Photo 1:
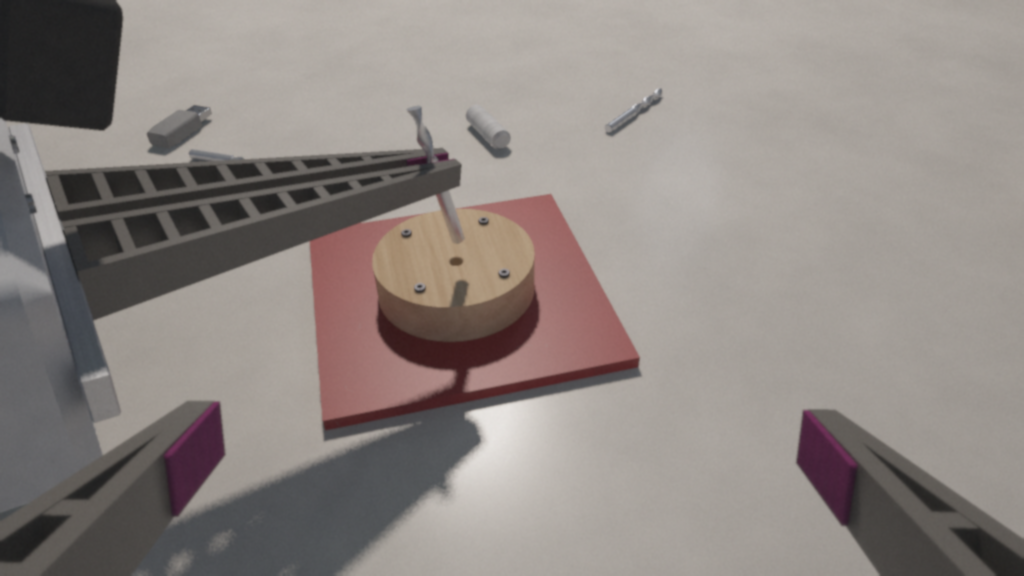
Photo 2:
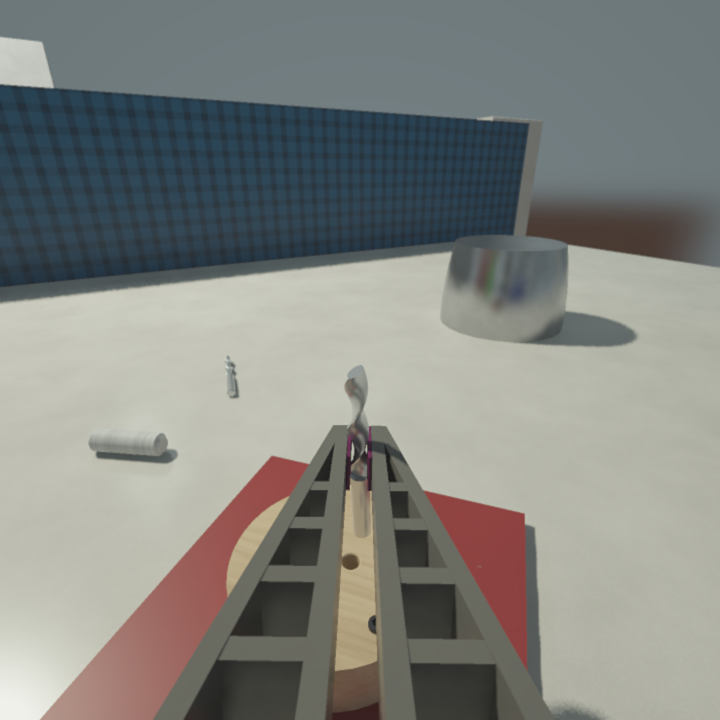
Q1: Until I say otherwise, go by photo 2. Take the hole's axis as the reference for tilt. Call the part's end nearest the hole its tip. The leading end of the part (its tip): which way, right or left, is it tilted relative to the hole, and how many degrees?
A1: Right, 2°
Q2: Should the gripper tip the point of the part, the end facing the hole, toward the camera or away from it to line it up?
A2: Toward the camera
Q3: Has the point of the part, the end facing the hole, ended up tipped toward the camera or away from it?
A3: Away from it
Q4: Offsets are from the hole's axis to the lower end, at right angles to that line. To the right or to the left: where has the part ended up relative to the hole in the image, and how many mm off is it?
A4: To the right, 3.4 mm
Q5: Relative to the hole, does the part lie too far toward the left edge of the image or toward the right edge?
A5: It lies too far toward the right edge.
